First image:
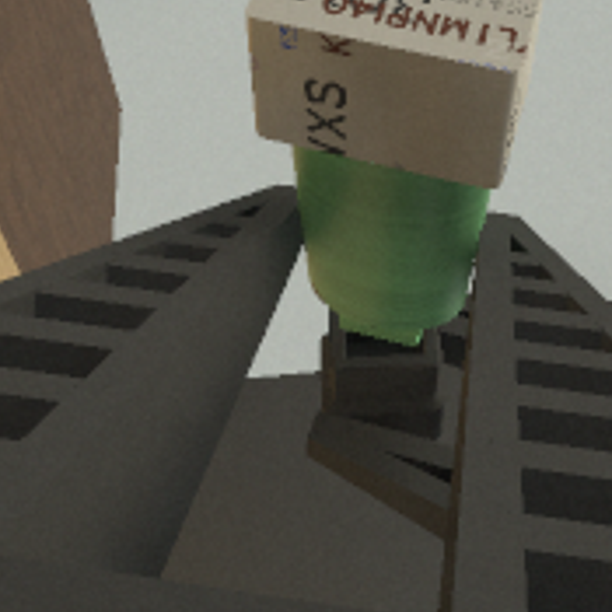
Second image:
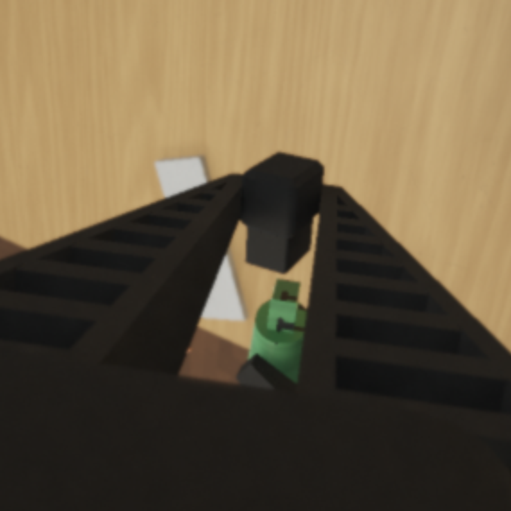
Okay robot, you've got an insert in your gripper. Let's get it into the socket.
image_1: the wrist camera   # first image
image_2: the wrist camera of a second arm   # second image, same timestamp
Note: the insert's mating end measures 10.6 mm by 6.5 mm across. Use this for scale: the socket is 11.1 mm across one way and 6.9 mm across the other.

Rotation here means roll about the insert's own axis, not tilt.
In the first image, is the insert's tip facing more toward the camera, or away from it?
away

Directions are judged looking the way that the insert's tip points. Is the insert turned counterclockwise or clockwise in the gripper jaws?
clockwise

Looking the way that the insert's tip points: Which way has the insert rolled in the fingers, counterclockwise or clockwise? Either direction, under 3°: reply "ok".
clockwise

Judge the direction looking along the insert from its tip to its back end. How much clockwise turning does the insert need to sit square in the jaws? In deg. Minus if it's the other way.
7
